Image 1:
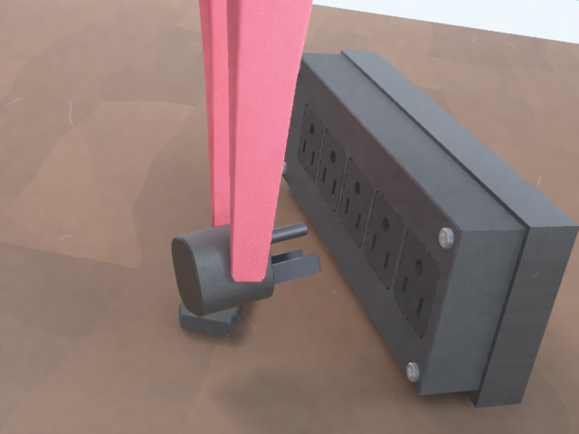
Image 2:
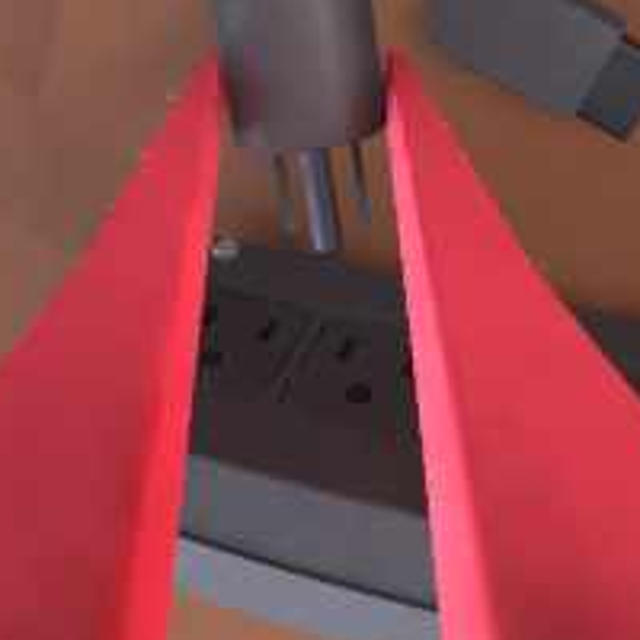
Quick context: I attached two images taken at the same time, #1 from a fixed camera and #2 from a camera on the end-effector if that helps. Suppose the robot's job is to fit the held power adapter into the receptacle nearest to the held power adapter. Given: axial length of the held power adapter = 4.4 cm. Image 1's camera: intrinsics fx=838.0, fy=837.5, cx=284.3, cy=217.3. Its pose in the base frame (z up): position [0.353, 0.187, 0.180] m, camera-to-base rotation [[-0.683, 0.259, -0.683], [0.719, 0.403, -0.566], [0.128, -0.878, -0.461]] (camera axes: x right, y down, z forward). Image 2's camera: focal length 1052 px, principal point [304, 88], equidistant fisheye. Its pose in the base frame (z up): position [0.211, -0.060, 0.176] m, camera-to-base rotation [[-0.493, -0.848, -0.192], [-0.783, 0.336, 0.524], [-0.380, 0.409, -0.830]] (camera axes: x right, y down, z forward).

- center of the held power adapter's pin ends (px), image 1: [308, 245]
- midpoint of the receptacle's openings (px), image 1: [382, 239]
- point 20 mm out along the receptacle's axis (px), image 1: [330, 241]
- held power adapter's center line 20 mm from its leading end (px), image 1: [254, 258]
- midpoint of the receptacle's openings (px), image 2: [370, 373]
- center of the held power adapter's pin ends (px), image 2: [329, 234]
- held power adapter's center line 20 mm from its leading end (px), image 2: [310, 119]
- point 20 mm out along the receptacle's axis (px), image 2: [371, 285]
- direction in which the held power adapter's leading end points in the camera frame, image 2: [0.15, 0.95, 0.25]
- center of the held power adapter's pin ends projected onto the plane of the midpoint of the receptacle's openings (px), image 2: [332, 374]
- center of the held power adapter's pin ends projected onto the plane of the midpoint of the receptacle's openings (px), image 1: [390, 242]
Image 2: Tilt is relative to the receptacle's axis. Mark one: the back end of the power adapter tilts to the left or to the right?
left
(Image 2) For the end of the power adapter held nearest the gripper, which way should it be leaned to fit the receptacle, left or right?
right
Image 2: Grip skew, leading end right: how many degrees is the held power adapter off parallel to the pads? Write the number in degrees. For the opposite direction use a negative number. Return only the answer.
+8.8
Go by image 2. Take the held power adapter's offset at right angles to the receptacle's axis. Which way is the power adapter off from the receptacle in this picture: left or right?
left
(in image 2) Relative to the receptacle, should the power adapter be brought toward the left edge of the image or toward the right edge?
It should be brought toward the right edge.
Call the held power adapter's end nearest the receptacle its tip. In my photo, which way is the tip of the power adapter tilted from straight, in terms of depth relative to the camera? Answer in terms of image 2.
Toward the camera
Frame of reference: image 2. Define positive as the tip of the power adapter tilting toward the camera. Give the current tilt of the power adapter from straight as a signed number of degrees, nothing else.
10.4
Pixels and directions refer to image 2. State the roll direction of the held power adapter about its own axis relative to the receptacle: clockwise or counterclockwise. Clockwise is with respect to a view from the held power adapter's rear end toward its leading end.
counterclockwise
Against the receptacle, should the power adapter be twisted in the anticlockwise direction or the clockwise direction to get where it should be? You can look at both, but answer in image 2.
clockwise
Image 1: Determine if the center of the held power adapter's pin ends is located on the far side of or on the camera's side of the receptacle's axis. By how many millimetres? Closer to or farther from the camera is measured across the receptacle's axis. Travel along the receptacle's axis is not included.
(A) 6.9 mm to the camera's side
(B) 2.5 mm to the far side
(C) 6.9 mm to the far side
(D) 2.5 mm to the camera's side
A
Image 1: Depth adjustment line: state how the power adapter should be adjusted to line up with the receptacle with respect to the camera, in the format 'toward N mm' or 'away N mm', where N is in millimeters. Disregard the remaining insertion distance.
away 6.9 mm
